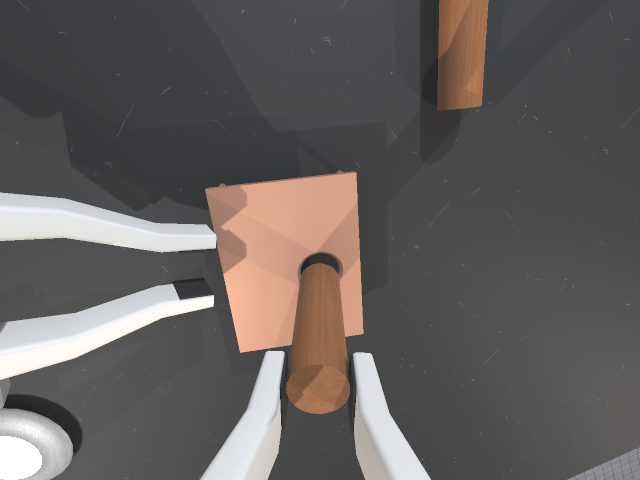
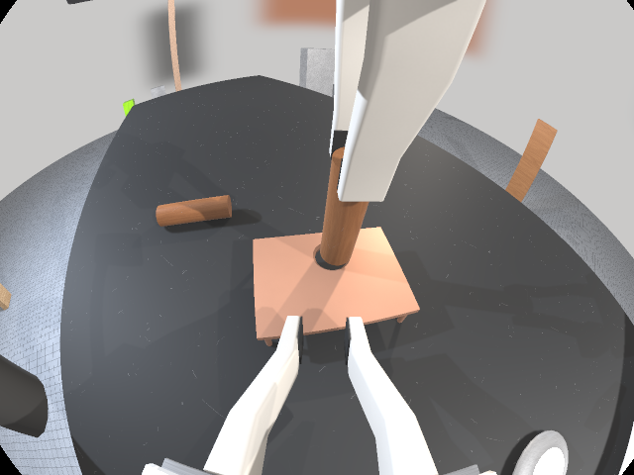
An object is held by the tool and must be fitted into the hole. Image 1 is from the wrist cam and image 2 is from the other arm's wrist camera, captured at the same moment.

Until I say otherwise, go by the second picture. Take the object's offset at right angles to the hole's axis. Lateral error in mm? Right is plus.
3.2 mm

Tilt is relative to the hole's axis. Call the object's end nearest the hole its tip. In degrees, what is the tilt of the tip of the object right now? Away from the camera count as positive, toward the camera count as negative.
+8°

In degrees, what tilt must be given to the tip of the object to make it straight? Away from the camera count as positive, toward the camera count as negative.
-8°

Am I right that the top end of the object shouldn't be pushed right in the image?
Yes

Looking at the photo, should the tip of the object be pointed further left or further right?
It should be pointed further right.
